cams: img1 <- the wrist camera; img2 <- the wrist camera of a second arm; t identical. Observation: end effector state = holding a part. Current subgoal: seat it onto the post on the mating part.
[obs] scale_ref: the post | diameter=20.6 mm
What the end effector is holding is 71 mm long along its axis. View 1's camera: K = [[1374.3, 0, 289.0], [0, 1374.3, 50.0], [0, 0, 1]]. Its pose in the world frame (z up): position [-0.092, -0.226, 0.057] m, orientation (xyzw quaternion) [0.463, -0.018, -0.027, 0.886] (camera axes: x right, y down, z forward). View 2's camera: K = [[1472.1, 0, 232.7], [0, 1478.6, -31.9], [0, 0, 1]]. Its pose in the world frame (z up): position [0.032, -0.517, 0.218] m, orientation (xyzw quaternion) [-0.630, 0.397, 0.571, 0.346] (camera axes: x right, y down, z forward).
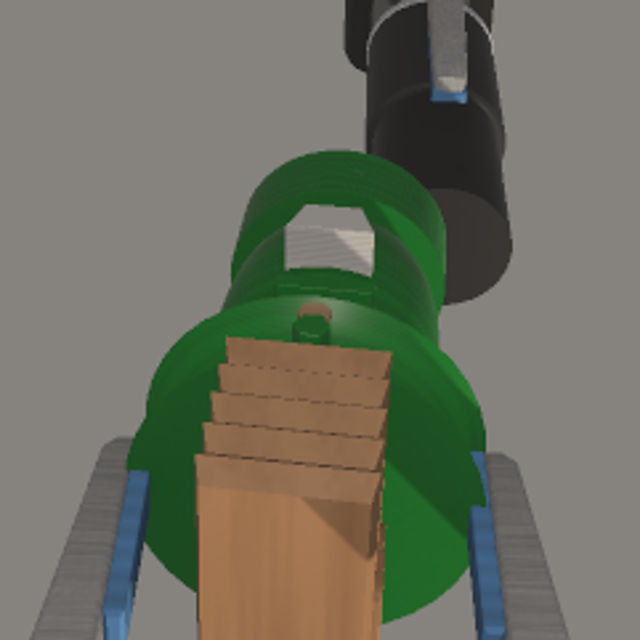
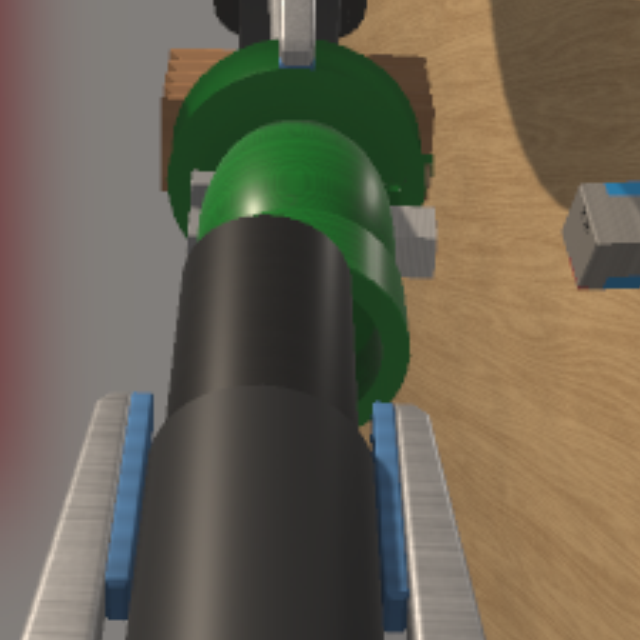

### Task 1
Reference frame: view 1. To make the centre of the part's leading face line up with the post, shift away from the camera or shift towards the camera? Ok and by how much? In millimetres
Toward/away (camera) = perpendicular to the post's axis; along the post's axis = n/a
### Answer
Away, 4.9 mm

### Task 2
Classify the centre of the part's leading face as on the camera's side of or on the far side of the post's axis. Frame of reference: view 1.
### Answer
Camera's side

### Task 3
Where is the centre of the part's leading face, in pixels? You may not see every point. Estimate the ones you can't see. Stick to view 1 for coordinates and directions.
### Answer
(343, 237)

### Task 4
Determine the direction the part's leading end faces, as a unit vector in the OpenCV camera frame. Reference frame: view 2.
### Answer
[-0.04, 0.39, -0.92]

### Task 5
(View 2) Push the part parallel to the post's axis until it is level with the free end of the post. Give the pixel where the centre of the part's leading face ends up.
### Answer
(296, 378)

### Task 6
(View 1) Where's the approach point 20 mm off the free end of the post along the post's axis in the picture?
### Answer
(446, 334)

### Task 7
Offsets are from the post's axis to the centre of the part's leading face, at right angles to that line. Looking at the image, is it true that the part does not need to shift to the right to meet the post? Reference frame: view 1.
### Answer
No

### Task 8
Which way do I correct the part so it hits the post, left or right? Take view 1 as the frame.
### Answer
right

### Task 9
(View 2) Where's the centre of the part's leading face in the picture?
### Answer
(296, 353)

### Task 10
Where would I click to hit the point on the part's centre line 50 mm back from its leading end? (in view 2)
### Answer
(296, 154)

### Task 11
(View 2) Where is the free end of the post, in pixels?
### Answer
(266, 285)

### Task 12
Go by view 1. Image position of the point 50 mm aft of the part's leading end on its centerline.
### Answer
(304, 492)

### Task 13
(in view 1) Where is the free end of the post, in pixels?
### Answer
(441, 248)

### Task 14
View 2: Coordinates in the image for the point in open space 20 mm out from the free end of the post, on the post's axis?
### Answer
(269, 189)

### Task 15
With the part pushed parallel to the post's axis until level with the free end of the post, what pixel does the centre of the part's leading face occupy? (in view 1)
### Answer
(344, 219)

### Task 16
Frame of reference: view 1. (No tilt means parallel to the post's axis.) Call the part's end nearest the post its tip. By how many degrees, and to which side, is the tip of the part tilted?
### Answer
3° to the right
